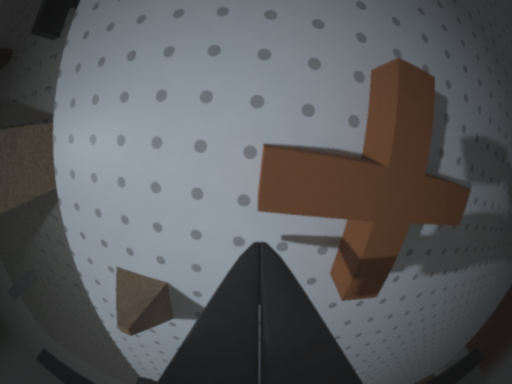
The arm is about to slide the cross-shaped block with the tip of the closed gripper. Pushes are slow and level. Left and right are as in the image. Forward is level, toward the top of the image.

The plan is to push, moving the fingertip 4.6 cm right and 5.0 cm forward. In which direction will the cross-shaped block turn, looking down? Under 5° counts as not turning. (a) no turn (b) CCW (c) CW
c
